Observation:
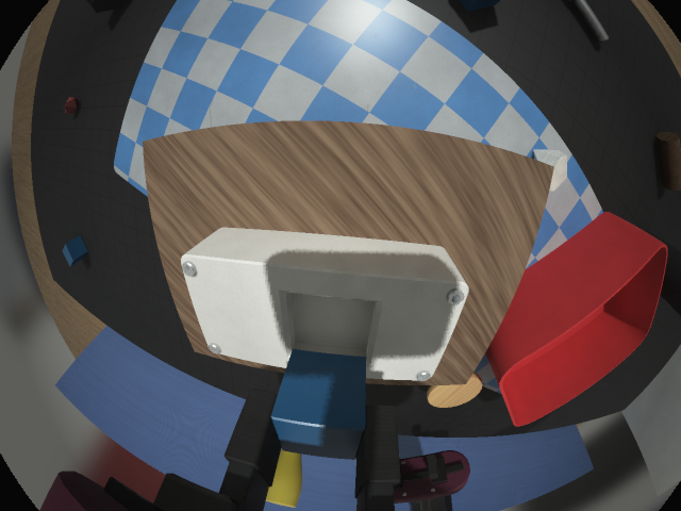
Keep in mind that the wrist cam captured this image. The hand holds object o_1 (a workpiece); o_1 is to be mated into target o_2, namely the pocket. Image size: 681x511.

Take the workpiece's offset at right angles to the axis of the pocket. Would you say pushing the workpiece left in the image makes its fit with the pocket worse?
No
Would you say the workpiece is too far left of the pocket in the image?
No
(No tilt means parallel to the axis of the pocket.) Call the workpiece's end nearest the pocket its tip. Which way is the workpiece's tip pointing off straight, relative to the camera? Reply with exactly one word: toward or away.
away
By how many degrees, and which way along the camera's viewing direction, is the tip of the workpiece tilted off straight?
3° away from the camera
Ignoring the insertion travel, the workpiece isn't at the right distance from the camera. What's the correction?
Bring it closer to the camera.
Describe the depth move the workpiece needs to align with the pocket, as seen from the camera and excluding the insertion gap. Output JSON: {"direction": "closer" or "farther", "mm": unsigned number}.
{"direction": "closer", "mm": 10}
